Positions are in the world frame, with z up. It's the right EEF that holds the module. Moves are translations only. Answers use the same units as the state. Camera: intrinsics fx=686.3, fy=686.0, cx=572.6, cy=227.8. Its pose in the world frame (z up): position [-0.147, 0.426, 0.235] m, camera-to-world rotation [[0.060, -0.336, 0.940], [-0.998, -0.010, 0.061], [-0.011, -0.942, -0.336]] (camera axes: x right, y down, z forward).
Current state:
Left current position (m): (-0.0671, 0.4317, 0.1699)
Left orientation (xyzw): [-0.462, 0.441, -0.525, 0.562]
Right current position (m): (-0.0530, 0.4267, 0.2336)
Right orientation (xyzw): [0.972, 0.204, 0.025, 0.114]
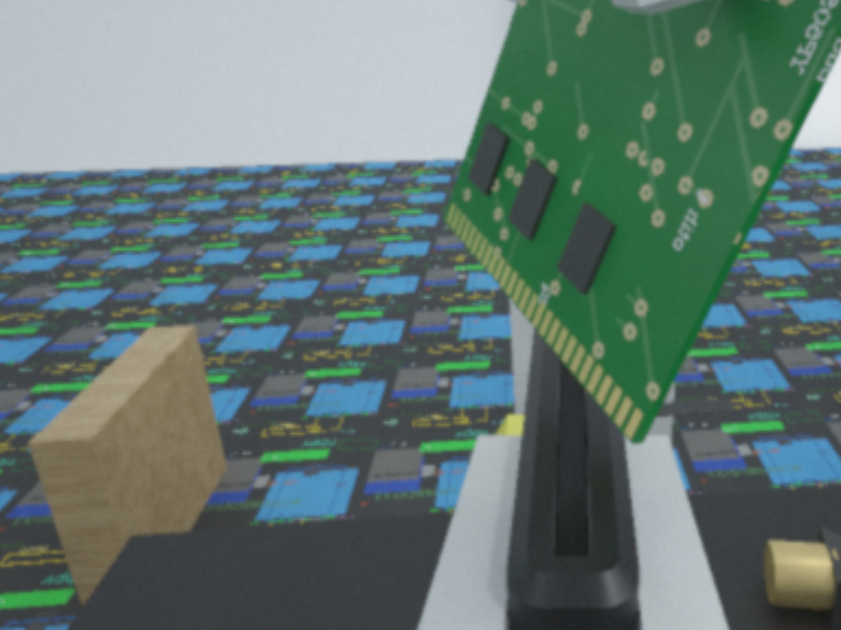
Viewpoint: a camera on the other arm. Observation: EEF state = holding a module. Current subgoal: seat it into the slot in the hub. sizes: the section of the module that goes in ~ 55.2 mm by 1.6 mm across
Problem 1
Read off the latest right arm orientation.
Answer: [0.972, 0.204, 0.025, 0.114]
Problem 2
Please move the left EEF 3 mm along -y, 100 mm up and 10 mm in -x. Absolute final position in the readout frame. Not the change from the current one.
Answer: (-0.0771, 0.4287, 0.2699)
